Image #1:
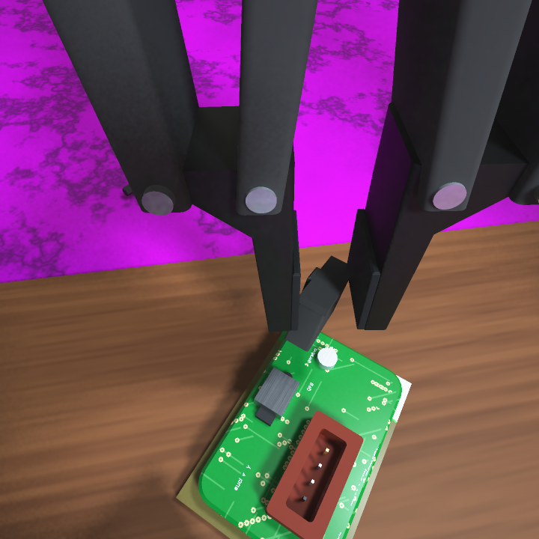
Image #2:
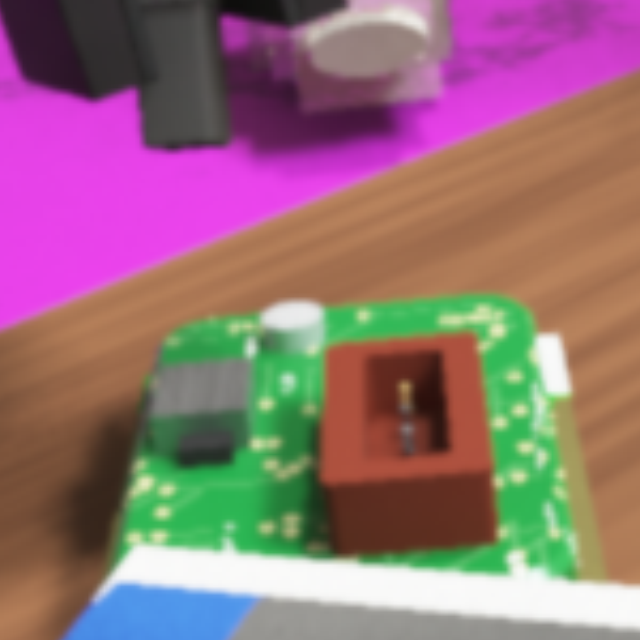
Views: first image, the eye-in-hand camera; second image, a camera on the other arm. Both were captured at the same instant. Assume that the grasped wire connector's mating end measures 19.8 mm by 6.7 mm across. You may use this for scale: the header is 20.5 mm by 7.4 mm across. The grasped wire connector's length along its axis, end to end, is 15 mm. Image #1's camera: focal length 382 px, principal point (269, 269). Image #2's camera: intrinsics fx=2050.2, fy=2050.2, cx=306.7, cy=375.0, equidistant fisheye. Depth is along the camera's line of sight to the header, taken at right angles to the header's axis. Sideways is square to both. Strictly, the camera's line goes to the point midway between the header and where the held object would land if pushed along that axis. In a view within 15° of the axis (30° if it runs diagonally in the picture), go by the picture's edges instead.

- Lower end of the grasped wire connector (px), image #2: (188, 148)
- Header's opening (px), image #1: (317, 472)
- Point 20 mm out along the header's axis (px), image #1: (333, 458)
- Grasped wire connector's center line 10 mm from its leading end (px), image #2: (179, 45)
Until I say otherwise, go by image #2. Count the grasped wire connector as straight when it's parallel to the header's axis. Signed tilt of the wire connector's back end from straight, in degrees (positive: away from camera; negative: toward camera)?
+20.4°
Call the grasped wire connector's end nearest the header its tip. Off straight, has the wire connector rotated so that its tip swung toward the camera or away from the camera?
Toward the camera
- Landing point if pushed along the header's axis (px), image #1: (302, 348)
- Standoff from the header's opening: 15.6 mm
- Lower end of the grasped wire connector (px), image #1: (310, 324)
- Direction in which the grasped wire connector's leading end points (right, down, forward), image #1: [-0.25, 0.77, 0.58]
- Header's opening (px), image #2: (404, 402)
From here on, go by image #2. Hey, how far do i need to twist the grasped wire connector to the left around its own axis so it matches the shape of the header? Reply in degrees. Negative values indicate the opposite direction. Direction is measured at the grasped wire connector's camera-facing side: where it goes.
-0.1
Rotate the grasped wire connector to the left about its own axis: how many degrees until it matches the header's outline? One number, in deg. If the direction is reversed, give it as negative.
-0.1
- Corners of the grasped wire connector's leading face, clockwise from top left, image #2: (140, 149), (212, 142), (233, 147), (167, 153)
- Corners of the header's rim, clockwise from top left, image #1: (322, 427), (347, 442), (312, 524), (284, 504)
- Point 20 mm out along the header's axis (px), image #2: (382, 185)
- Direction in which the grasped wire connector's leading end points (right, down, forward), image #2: [0.09, 0.99, 0.08]
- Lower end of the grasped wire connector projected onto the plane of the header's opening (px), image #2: (209, 297)
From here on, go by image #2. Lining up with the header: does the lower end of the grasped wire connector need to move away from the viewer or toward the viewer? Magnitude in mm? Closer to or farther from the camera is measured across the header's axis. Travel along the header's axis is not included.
28.5 mm toward
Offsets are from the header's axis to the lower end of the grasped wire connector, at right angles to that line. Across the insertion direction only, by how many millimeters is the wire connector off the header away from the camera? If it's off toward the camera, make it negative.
+28.5 mm
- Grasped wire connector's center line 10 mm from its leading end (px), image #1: (322, 296)
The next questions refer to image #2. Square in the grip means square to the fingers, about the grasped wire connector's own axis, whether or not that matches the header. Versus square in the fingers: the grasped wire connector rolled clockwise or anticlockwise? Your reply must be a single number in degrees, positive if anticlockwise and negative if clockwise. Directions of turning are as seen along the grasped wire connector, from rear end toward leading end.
-27.8
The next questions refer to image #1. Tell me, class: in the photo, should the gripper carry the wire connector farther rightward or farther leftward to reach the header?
It should carry it farther rightward.
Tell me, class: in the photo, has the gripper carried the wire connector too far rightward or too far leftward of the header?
It has carried it too far leftward.
